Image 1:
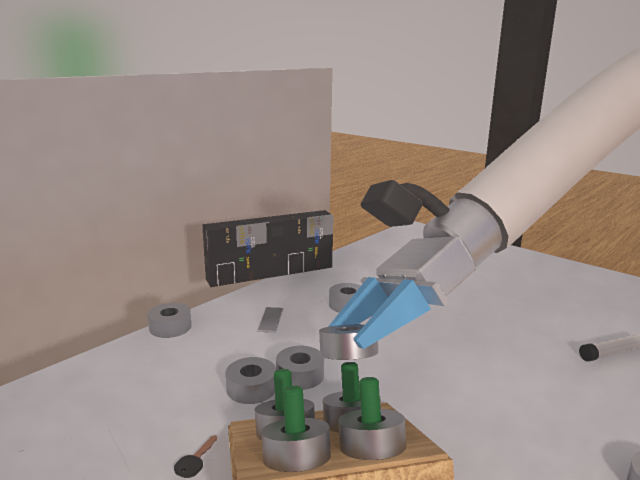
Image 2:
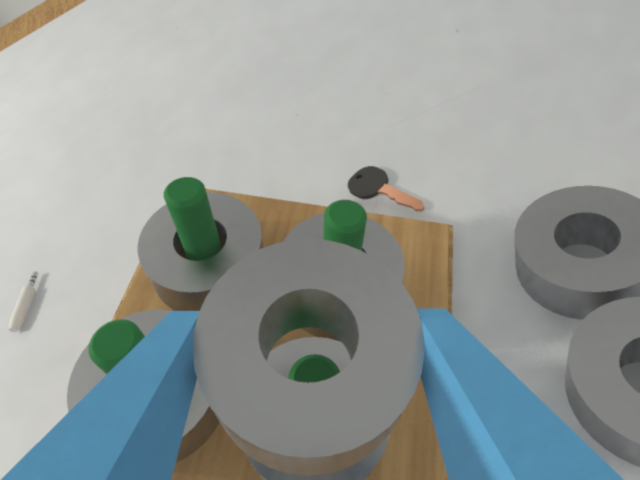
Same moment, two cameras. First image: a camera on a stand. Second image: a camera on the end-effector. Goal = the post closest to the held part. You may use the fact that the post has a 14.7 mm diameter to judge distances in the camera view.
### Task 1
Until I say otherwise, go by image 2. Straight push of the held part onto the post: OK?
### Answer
Yes. It's lined up and straight, so push it straight on.
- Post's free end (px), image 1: [349, 363]
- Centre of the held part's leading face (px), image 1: [349, 353]
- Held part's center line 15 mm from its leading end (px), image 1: [348, 335]
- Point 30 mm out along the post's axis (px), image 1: [347, 328]
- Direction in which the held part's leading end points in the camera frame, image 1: [0.06, 1.00, -0.01]
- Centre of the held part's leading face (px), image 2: [308, 367]
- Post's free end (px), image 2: [314, 378]
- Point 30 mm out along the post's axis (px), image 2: [316, 331]
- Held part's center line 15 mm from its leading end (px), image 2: [308, 343]
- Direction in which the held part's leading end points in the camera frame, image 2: [0.00, 0.57, 0.82]
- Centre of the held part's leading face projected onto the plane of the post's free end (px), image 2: [309, 378]
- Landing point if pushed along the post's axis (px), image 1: [350, 363]
